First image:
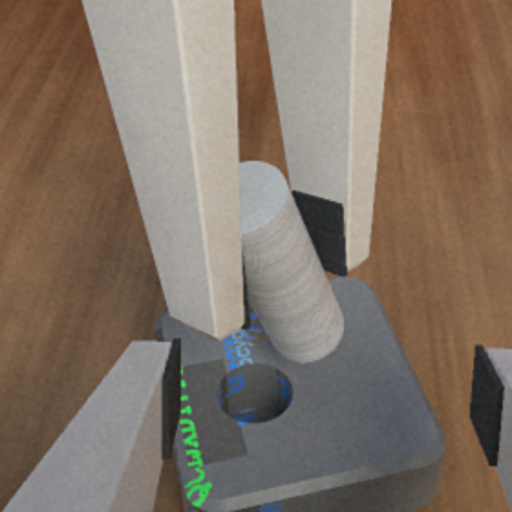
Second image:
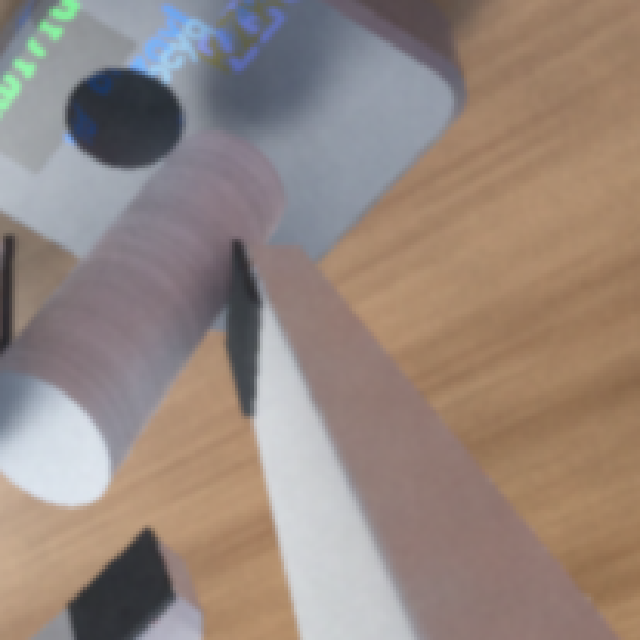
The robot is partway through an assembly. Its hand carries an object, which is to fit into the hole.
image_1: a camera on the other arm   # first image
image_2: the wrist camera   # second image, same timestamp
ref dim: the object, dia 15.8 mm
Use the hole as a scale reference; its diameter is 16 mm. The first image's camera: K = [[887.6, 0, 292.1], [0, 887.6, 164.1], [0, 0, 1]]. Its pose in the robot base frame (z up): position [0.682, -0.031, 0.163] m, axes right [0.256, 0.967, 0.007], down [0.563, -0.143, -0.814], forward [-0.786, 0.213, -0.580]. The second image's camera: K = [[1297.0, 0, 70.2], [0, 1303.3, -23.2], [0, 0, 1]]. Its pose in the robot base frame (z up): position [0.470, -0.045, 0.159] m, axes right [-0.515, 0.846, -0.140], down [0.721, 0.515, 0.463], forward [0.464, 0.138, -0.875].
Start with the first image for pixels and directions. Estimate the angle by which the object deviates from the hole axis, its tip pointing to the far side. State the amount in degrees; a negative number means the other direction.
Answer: 15
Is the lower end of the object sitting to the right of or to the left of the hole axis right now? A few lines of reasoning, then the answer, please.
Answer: Tip at (307, 328), hole at (255, 392)
Gap along the axis ≈ 10.1 mm
Pushed straight in, it lands at (306, 361)
Its miss has a component of 51.7 px right
Scale that way ≈ 4.67 px/mm
Offset = 51.7 / 4.67 = 11.1 mm
Answer: Right
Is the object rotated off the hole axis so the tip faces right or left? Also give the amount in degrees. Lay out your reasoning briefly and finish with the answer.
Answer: Tip at (307, 328)
30 mm back along its center line: (269, 250)
If it were straight, that would be at (310, 217)
The difference has a component of 41.1 px left
At about 5.28 px/mm, that's 41.1 / 5.28 = 7.8 mm
Its tail end leans asin(7.8 / 30) = 15° that way, so its tip points right
Answer: 15° right
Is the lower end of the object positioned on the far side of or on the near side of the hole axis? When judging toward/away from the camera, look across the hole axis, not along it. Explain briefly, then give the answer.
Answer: The first image: tip at (307, 328), hole at (255, 392)
The second image: tip at (225, 186), hole at (124, 119)
Let g be the gap along the axis, d the offset away from the first image's camera, and s the offset to the right in the first image
s ≈ 11.1 mm
In the first image it looks 12.7 mm out along the axis: 0.64 g + 0.76 d - 0.03 s = 12.7
In the second image it looks 5.8 mm out along the axis: 0.57 g - 0.65 d + 0.51 s = 5.8
Solving: g = 10.1 mm, d = 8.6 mm
Answer: Far side
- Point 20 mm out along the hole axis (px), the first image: (253, 324)
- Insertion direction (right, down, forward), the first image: [-0.01, 0.81, 0.58]
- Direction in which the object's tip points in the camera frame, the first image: [0.25, 0.62, 0.74]
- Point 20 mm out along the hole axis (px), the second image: (107, 213)
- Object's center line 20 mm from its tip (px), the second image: (157, 278)
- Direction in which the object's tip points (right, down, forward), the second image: [0.48, -0.40, 0.78]
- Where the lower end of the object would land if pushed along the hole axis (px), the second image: (228, 139)
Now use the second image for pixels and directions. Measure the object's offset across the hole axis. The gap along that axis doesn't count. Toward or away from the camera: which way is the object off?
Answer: Away from the camera
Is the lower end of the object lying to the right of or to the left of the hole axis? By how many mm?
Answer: 14.0 mm right
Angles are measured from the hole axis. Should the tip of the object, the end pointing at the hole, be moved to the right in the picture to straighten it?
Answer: No
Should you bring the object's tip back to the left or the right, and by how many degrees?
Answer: The left, 21°
